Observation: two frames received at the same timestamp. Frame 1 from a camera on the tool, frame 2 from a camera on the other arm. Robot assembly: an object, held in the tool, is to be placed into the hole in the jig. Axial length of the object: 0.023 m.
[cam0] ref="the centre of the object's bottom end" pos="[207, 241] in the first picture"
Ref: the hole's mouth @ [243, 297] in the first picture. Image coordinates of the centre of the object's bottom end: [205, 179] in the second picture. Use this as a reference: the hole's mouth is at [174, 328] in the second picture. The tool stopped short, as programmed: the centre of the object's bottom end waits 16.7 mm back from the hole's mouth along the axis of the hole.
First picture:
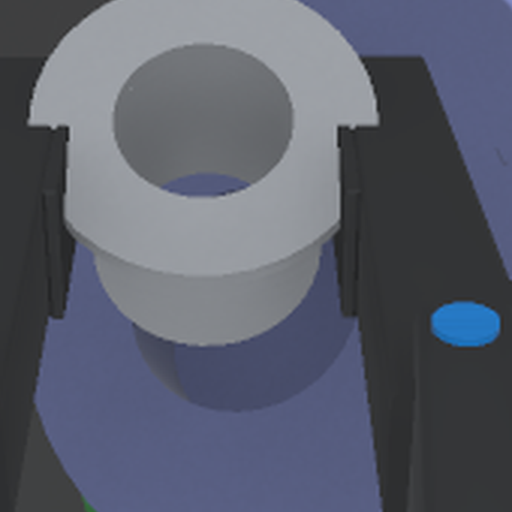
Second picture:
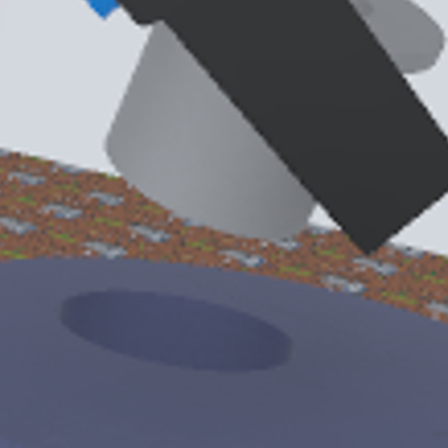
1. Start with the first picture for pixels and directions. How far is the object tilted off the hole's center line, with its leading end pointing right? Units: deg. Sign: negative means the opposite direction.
-17
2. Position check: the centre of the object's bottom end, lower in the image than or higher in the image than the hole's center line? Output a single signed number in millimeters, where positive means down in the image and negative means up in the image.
0.0
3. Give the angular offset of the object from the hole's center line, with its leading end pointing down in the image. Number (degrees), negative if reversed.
+6
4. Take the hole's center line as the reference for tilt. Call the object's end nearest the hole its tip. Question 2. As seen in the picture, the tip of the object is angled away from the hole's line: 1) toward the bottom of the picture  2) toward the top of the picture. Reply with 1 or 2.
1
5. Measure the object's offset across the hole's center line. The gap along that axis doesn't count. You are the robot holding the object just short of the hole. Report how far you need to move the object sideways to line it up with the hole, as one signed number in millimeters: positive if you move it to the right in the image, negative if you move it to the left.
-1.3 mm
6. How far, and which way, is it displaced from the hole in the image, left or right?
1.3 mm right
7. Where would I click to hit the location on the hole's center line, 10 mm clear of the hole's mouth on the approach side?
[215, 266]
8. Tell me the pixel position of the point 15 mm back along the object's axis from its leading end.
[204, 164]
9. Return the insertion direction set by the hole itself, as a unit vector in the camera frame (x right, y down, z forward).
[0.29, 0.48, 0.83]
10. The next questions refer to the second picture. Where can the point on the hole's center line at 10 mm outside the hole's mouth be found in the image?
[189, 238]
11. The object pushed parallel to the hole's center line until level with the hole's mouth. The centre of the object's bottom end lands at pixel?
[180, 332]
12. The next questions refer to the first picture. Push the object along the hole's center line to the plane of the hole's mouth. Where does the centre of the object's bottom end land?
[255, 295]
